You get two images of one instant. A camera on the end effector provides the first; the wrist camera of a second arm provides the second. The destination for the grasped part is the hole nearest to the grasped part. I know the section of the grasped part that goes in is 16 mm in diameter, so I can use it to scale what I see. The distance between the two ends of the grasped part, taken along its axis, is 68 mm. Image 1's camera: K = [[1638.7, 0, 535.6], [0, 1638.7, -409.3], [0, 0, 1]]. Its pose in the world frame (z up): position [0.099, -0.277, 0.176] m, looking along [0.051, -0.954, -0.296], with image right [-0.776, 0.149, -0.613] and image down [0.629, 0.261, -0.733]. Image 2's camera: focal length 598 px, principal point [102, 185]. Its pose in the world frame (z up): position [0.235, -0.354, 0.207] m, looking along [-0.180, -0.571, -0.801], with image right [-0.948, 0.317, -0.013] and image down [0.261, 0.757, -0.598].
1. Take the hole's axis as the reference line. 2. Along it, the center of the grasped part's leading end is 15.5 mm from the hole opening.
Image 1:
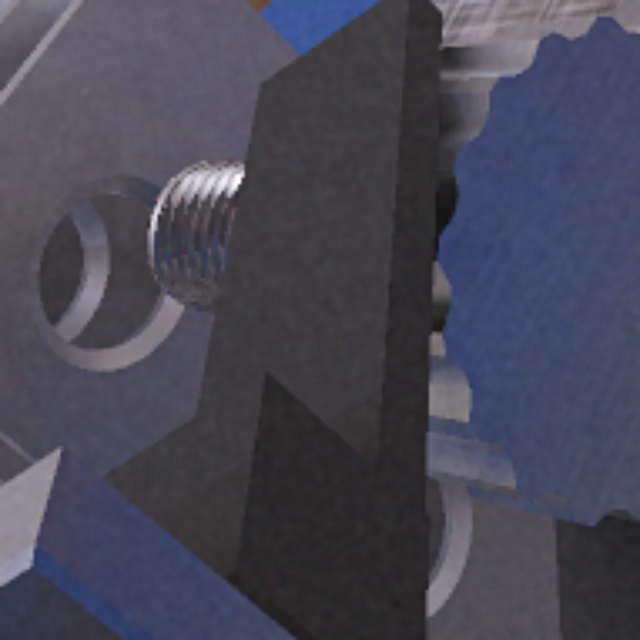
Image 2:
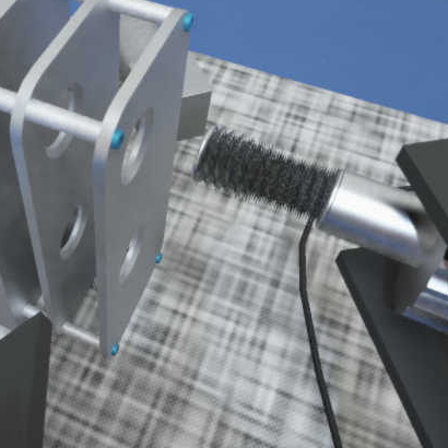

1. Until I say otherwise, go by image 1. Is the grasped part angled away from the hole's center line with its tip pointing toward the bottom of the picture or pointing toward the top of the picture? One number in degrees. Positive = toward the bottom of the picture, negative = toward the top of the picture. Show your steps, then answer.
Tip at [207, 233]
50 mm back along its center line: [488, 250]
If it were straight, that would be at [497, 233]
The difference has a component of 17.6 px toward the bottom of the picture
At about 11.98 px/mm, that's 17.6 / 11.98 = 1.5 mm
Its rear end leans asin(1.5 / 50) = 2° that way, so its tip points toward the top of the picture
Final answer: -2
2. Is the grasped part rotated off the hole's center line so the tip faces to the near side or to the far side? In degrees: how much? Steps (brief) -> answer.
If it were straight, the grasped part would be seen about 31° from end-on
It's seen about 30° from end-on
Its rear end leans 31 - 30 = 1° to the near side, so its tip points to the far side
Final answer: far side, 1°
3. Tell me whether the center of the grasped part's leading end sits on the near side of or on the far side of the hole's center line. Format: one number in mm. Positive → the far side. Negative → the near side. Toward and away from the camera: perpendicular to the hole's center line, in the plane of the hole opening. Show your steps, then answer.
Image 1: tip at [207, 233], hole at [113, 270]
Image 2: tip at [202, 152], hole at [138, 146]
Let g be the gap along the axis, d the offset away from image 1's camera, and s the offset downward in image 1
s ≈ -4.2 mm
In image 1 it looks 9.7 mm out along the axis: 0.47 g + 0.88 d + 0.02 s = 9.7
In image 2 it looks 15.8 mm out along the axis: 0.97 g + 0.23 d - 0.02 s = 15.8
Solving: g = 15.5 mm, d = 2.8 mm
Final answer: 2.8
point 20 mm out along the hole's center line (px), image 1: [203, 273]
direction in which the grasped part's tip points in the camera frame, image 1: [-0.65, 0.25, 0.72]
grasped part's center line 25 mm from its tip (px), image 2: [300, 188]
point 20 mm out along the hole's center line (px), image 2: [213, 172]
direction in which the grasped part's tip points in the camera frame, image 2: [-0.89, -0.36, 0.29]
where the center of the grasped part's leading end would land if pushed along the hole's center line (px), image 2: [145, 132]
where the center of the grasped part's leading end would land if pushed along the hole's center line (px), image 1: [139, 233]
